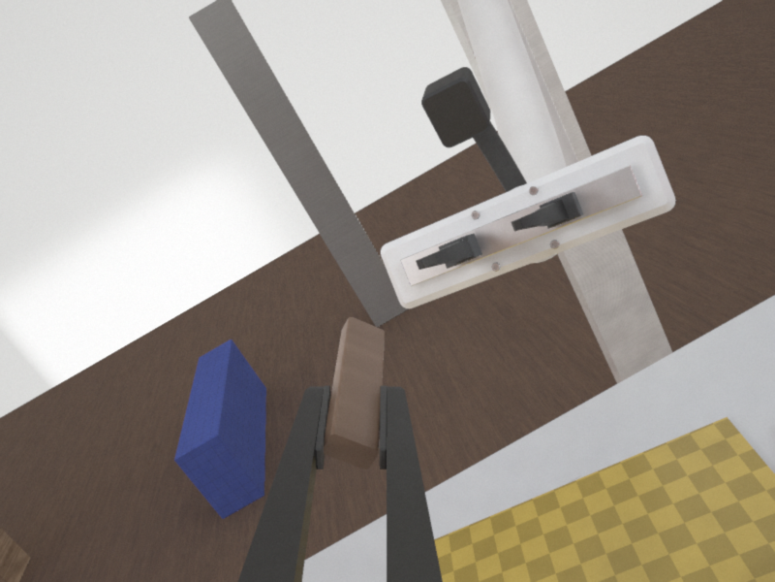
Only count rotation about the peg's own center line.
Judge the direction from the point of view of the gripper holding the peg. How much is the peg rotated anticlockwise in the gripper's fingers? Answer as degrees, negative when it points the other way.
-26
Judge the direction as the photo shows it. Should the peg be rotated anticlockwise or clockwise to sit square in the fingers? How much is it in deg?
anticlockwise, 26°
